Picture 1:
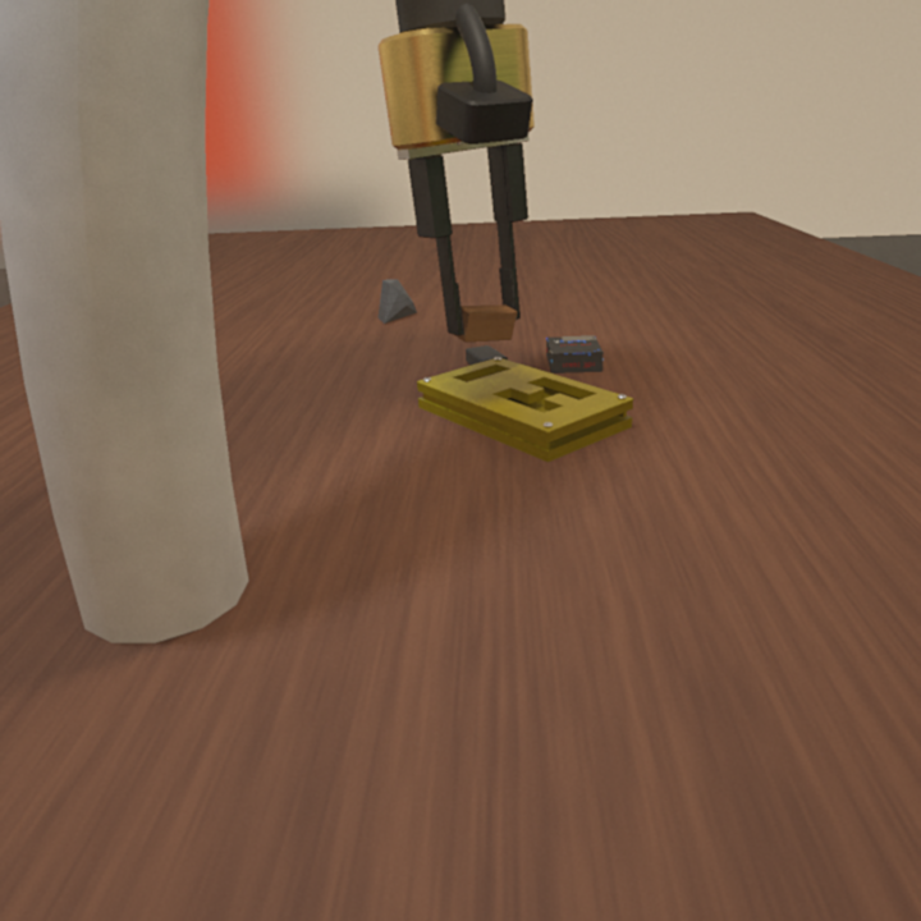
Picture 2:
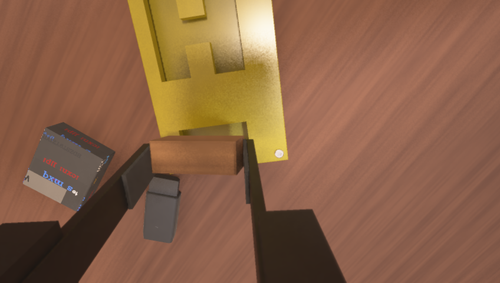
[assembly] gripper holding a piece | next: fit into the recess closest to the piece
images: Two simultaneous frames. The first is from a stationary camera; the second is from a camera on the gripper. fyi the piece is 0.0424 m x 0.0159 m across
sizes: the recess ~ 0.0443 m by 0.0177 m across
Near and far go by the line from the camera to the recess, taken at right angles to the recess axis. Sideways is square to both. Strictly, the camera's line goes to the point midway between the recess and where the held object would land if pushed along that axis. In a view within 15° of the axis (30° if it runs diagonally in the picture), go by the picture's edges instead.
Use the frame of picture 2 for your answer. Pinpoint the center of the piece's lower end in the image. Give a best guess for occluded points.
x=206, y=149
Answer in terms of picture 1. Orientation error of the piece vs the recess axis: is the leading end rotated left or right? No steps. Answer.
left
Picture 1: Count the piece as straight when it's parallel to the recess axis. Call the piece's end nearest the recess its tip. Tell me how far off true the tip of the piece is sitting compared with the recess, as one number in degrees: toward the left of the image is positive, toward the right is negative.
11°
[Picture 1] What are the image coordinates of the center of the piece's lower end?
x=482, y=337
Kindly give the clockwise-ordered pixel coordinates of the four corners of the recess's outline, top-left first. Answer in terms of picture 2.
x=178, y=130, x=246, y=121, x=250, y=147, x=184, y=156
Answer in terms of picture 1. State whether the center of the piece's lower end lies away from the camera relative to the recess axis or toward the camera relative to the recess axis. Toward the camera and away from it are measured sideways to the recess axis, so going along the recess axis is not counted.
toward
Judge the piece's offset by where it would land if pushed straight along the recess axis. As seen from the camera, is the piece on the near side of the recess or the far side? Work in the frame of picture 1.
near
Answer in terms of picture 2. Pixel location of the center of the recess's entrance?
x=214, y=139
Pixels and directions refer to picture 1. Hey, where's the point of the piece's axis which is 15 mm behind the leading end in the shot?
x=486, y=318
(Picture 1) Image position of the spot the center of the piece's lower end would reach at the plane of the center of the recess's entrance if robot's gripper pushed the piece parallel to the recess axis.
x=483, y=373
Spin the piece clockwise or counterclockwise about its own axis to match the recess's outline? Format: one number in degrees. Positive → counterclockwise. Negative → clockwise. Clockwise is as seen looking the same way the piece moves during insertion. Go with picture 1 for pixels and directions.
6
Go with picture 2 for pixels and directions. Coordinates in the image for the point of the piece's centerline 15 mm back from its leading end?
x=197, y=155
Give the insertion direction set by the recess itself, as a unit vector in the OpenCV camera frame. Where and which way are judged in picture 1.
[0.04, 0.91, 0.42]
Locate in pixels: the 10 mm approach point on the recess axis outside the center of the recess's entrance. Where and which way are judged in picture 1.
x=481, y=360
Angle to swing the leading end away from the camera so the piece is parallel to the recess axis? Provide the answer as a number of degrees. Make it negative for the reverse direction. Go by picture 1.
-2
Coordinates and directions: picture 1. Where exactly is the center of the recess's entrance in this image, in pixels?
x=481, y=372
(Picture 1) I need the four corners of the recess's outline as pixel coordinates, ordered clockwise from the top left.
x=451, y=377, x=496, y=363, x=511, y=368, x=466, y=382
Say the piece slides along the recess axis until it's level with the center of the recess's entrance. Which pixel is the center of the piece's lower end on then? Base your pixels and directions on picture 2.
x=213, y=136
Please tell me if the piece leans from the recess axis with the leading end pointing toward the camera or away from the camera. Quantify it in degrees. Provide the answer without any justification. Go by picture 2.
3° away
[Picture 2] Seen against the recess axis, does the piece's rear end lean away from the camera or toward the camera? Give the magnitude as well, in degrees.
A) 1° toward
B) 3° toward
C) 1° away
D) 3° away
B
